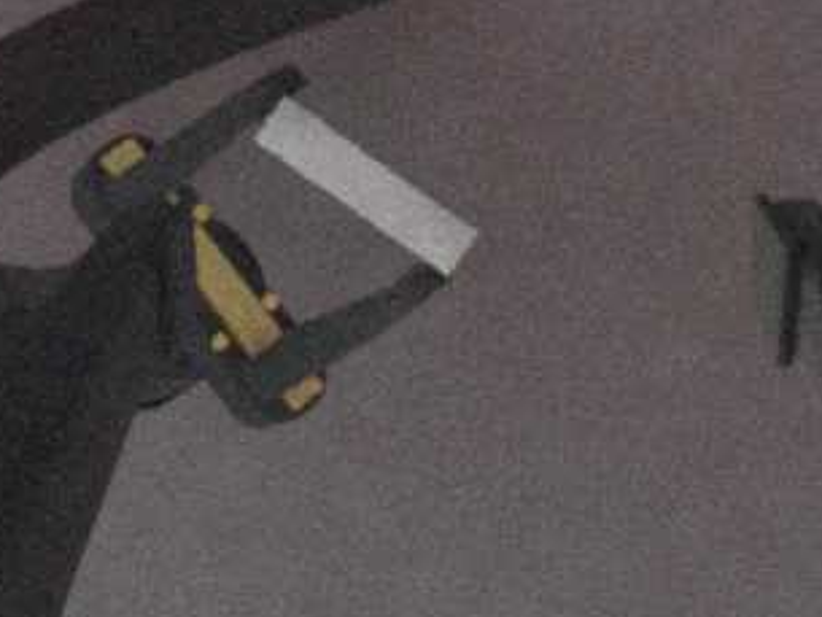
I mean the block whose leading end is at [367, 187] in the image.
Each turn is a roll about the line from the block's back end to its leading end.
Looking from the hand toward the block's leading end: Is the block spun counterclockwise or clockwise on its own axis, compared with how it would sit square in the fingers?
Clockwise
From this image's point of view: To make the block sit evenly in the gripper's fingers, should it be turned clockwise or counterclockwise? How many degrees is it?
Clockwise, 18 degrees
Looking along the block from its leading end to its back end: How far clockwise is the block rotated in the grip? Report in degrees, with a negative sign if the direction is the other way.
-18
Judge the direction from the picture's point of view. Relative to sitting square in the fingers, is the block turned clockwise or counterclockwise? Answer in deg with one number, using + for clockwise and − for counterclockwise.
-18
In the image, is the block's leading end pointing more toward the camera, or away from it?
Toward
